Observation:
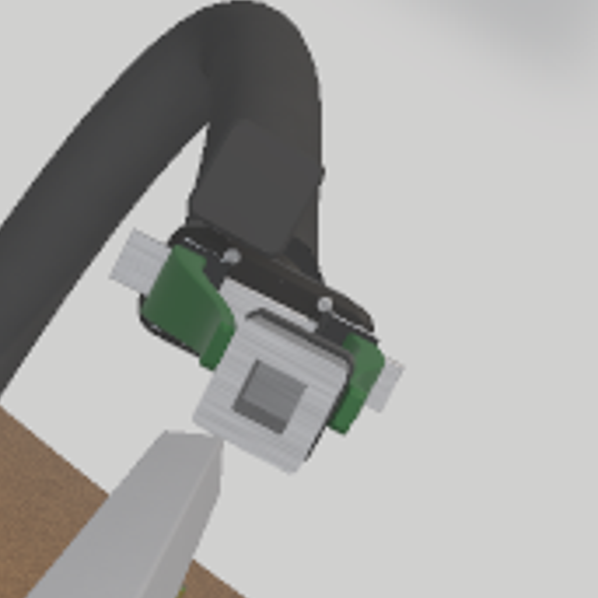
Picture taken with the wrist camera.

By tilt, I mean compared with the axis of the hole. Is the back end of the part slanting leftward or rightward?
It slants rightward.
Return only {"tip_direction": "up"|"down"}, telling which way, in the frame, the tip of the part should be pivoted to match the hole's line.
{"tip_direction": "down"}
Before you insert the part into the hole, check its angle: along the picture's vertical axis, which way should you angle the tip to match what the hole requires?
Down
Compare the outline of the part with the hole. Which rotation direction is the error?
Counterclockwise
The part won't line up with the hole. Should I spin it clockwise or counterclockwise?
Spin it 23° clockwise.
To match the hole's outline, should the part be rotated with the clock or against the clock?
with
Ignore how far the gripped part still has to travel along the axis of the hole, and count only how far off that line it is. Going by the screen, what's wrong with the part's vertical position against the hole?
It's low
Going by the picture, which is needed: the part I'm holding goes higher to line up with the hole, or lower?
higher
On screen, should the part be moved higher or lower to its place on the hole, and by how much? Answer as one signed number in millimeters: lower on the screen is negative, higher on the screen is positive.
+6.2 mm
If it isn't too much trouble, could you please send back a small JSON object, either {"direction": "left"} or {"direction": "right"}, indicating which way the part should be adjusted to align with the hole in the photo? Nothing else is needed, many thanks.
{"direction": "right"}
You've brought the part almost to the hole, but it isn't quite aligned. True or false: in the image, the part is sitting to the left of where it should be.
True
